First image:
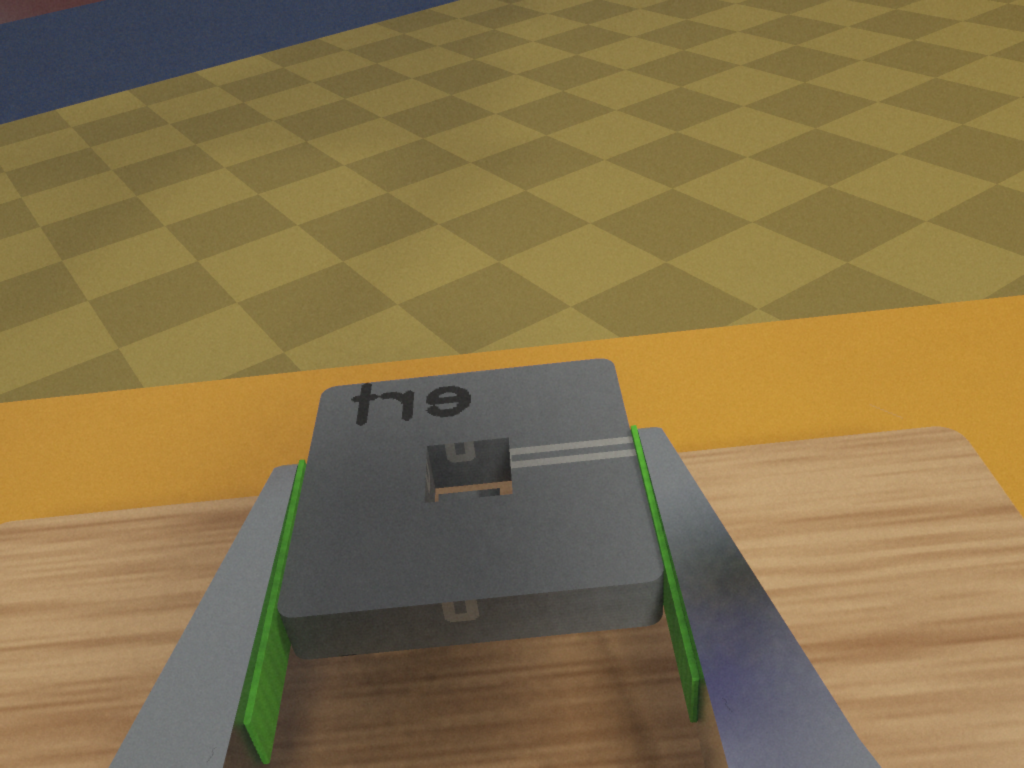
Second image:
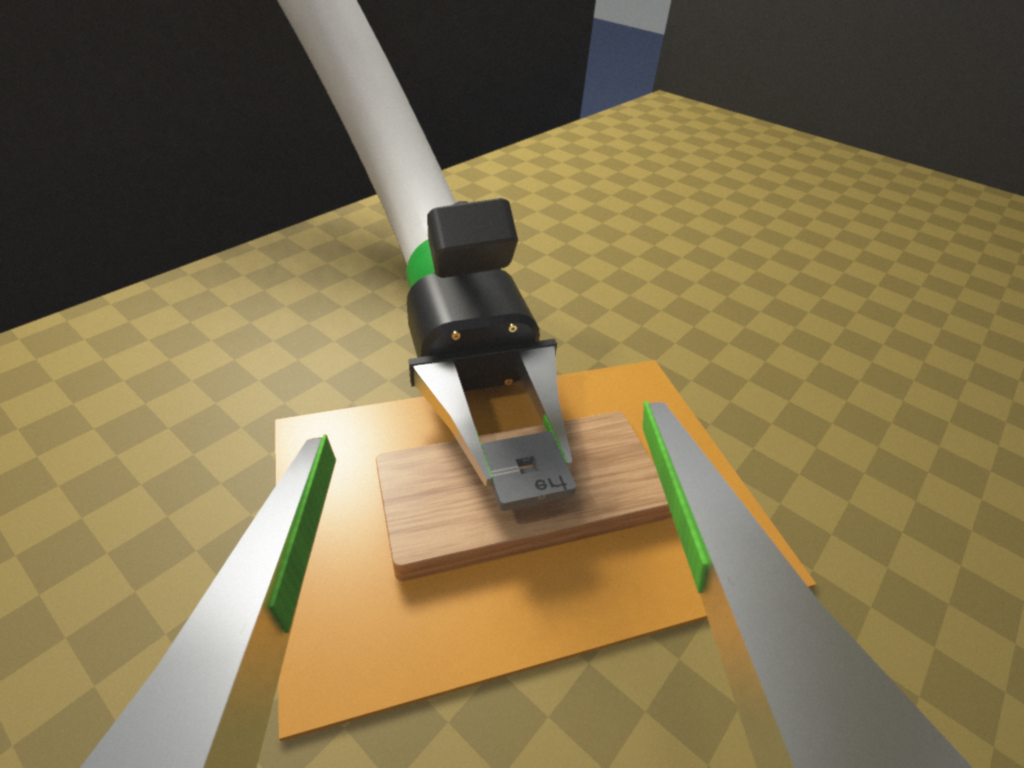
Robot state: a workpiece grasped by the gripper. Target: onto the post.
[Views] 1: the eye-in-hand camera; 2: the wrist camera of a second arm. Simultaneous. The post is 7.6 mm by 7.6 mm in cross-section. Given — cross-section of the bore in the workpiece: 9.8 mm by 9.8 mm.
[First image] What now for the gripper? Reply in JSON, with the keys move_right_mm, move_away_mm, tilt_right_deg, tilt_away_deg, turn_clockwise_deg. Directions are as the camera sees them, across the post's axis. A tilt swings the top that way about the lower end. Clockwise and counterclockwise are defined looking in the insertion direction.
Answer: {"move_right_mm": -0.7, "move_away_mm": 0.3, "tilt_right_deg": 0, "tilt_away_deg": 0, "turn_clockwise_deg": 0}
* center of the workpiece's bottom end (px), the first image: [475, 512]
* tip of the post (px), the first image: [469, 512]
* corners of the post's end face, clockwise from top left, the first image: [438, 494], [499, 487], [502, 532], [437, 539]
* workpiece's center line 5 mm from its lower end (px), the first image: [470, 481]
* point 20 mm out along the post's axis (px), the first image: [446, 378]
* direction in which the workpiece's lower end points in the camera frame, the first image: [0.10, 0.80, 0.59]
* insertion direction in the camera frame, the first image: [0.10, 0.80, 0.60]
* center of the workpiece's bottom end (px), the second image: [526, 473]
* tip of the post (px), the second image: [527, 473]
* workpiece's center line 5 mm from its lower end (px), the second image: [527, 467]
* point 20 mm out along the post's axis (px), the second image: [531, 447]
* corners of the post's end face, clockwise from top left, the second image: [518, 469], [532, 466], [537, 478], [523, 481]
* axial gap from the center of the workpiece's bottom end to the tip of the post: 0.2 mm
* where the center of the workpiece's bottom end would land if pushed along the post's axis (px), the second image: [526, 473]
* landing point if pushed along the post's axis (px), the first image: [475, 513]
